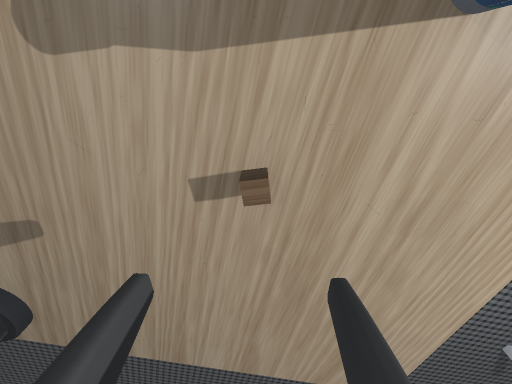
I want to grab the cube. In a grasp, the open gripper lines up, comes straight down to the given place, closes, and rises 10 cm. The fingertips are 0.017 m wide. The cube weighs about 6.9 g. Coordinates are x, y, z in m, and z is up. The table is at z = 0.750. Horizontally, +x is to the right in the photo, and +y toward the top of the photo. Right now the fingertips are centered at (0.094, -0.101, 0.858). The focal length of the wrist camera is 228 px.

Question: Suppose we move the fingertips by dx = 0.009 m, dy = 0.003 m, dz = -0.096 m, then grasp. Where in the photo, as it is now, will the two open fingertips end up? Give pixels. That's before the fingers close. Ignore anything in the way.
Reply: (211, 186) and (310, 188)

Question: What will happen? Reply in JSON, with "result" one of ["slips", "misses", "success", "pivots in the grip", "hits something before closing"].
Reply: {"result": "success"}
